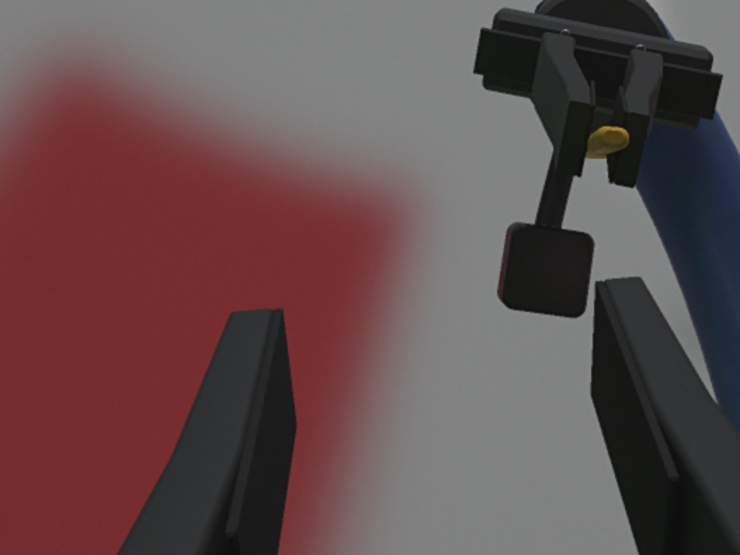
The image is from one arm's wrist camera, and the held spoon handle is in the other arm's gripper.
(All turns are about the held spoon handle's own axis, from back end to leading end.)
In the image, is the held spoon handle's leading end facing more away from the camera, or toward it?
toward

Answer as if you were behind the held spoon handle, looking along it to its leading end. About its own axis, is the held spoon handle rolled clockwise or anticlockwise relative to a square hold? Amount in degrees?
6° clockwise

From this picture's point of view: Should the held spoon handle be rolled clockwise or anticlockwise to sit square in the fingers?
clockwise

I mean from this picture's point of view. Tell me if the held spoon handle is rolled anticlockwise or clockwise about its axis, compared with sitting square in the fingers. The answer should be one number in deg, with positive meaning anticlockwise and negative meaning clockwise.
6
